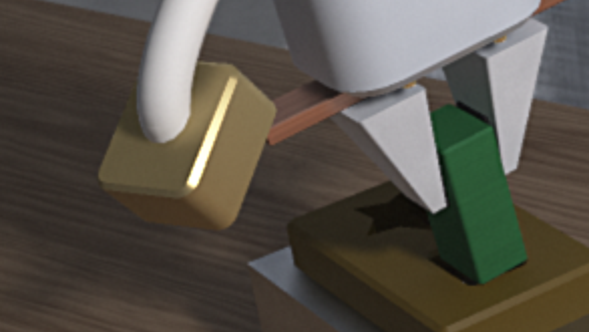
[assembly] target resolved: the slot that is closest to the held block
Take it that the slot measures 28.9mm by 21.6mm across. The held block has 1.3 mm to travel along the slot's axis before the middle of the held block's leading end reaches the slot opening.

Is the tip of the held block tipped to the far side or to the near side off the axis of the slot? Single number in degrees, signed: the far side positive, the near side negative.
3

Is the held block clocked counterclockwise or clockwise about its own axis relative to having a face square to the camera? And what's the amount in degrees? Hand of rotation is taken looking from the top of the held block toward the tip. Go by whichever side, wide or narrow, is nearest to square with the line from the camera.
25 degrees counterclockwise

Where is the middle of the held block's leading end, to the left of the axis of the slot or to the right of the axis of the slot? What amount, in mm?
2.6 mm right

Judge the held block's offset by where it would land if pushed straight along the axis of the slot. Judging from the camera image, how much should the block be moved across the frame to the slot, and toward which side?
2.6 mm toward the left

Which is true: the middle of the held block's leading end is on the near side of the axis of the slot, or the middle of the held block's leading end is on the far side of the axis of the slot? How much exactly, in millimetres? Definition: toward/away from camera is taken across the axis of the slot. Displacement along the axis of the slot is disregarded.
3.9 mm to the near side

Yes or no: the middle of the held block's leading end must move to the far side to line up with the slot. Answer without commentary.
yes

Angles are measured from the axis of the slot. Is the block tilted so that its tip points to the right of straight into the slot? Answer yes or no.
yes

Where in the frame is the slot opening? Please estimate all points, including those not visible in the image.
(476, 258)

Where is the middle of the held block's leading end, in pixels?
(484, 259)

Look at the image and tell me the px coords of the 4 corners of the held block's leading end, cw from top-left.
(442, 258), (486, 234), (526, 260), (482, 285)

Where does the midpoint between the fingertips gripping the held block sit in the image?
(461, 183)

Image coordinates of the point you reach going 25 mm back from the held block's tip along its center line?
(466, 198)

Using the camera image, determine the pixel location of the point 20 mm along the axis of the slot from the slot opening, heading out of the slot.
(468, 207)

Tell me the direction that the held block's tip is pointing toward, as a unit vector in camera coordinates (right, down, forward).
[0.15, 0.82, 0.55]

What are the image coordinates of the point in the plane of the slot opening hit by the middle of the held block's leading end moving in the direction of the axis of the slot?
(484, 262)

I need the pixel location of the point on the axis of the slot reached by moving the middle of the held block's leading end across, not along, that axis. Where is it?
(475, 255)
